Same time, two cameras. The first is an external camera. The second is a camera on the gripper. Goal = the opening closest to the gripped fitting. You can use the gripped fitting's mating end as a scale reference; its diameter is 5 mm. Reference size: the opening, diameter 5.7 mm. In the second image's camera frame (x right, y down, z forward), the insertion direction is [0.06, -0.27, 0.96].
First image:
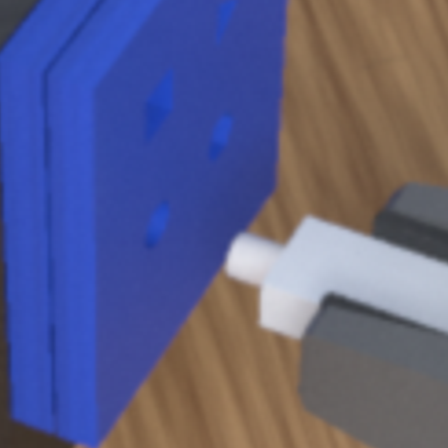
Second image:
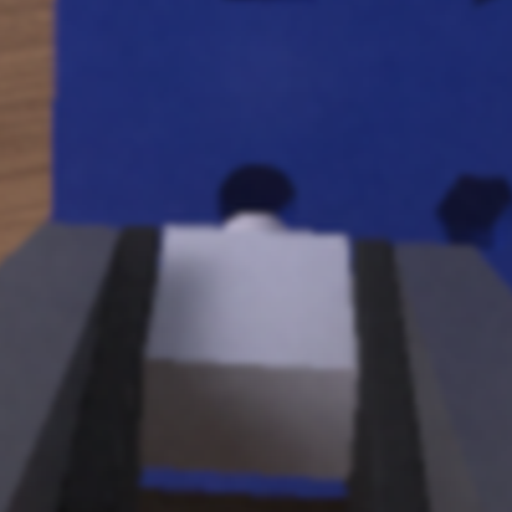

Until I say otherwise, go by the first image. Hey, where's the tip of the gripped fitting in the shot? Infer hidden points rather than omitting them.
(236, 253)
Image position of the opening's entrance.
(157, 225)
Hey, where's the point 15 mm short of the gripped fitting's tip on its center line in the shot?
(364, 299)
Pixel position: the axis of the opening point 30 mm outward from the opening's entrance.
(412, 316)
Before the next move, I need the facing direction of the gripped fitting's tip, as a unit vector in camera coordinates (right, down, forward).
[-0.87, -0.36, 0.32]
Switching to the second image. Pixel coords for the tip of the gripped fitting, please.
(255, 248)
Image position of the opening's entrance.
(257, 201)
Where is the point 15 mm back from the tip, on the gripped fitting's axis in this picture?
(251, 337)
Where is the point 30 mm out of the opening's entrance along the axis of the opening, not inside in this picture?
(249, 376)
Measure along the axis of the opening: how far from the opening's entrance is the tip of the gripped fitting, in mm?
9.5 mm
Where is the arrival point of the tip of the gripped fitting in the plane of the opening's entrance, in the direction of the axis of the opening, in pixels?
(257, 201)
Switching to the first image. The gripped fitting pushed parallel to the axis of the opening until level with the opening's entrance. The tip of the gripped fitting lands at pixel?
(157, 225)
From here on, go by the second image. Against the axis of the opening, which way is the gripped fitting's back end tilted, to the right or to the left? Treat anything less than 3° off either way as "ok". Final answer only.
ok
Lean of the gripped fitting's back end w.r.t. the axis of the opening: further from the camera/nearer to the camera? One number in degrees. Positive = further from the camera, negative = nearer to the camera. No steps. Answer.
0
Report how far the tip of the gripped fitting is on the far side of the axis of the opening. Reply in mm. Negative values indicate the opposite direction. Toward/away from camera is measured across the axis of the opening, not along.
0.0
